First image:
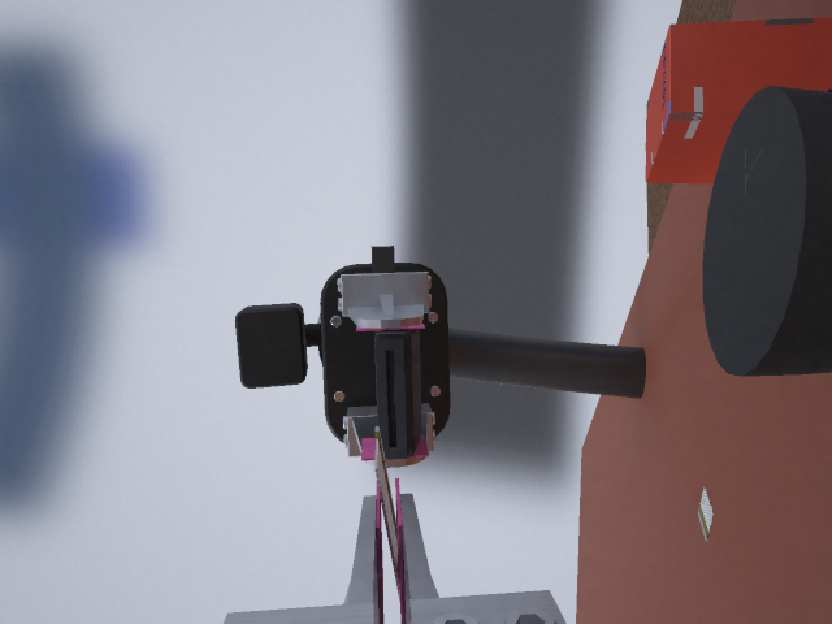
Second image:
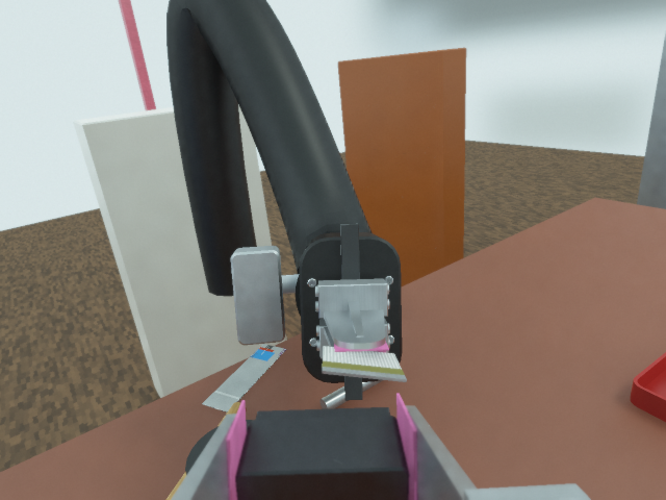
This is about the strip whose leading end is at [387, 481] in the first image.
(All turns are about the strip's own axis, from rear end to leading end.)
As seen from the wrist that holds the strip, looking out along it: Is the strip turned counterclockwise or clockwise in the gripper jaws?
counterclockwise
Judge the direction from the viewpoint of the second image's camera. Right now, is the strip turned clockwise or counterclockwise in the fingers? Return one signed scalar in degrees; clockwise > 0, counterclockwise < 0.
8
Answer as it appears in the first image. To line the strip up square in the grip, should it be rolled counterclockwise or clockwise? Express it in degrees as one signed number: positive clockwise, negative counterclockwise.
8
